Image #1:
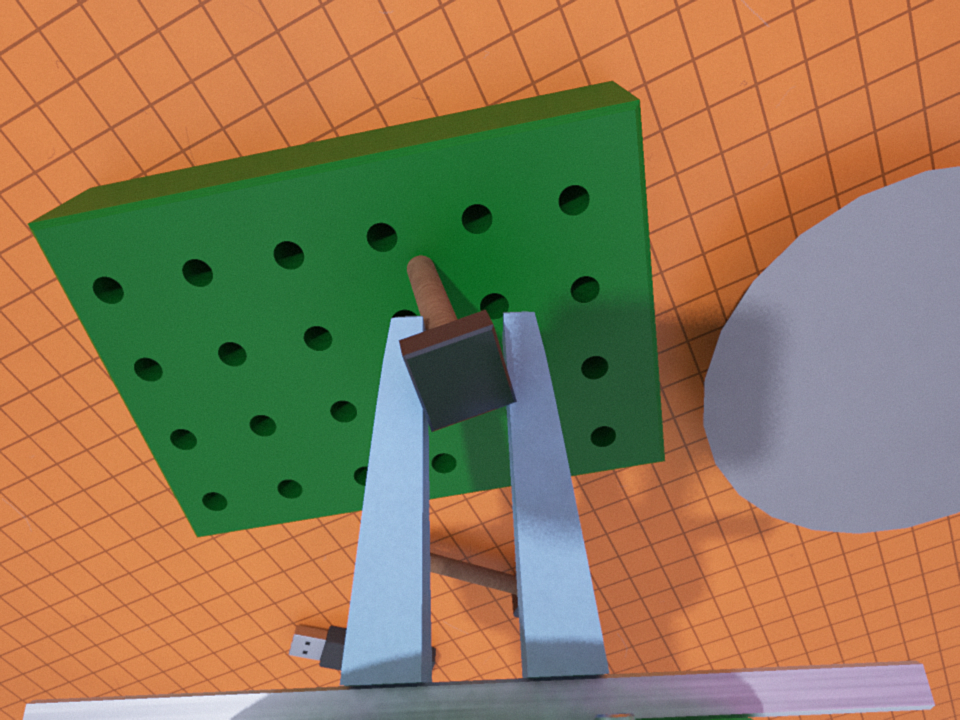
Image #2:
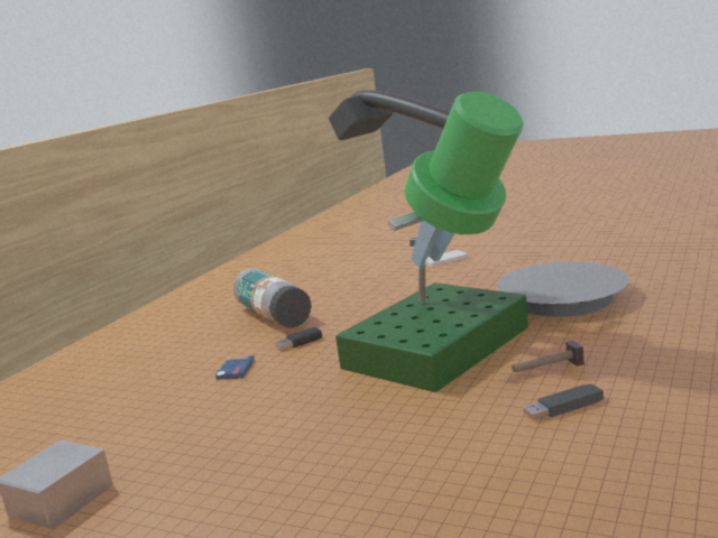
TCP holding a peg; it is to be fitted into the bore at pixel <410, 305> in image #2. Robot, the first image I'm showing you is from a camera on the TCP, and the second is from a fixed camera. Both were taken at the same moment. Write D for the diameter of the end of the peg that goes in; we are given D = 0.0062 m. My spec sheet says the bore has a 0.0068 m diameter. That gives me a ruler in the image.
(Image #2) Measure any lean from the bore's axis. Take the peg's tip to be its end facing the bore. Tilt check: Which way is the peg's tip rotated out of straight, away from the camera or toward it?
The tip is rotated 9° toward the camera.
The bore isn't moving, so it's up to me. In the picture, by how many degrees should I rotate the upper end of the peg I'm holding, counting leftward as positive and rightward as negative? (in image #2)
6°
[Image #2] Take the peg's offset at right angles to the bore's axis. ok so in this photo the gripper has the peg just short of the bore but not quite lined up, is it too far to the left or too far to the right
too far to the right
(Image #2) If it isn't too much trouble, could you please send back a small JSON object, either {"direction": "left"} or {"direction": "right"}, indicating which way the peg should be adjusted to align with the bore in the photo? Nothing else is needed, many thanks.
{"direction": "left"}
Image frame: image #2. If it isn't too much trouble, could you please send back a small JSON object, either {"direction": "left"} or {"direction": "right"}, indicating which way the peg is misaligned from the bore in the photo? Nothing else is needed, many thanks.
{"direction": "right"}
